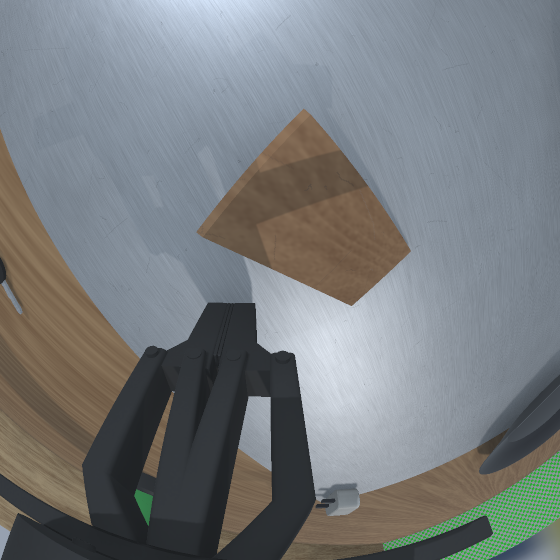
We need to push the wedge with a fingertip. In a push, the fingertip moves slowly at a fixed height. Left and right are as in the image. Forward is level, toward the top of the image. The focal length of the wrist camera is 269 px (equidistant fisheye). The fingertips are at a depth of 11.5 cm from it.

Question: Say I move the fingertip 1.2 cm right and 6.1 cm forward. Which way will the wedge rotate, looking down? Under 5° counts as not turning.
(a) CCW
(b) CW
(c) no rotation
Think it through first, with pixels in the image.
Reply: The push goes from (232, 315) to (253, 168).
In the image, it goes mostly up.
The center of mass is at (312, 215). Projected to the push's height, it's at (310, 210).
The push's line passes left of the center of mass.
Pushing up, left of the center of mass, turns it clockwise.
Answer: b

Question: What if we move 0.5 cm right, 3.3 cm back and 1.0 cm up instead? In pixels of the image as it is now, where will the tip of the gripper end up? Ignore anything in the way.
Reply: (246, 383)

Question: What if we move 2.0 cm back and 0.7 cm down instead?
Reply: (238, 340)

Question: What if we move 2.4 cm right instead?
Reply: (288, 315)

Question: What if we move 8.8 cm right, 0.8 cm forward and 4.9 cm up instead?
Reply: (483, 369)

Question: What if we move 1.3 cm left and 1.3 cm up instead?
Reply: (196, 333)
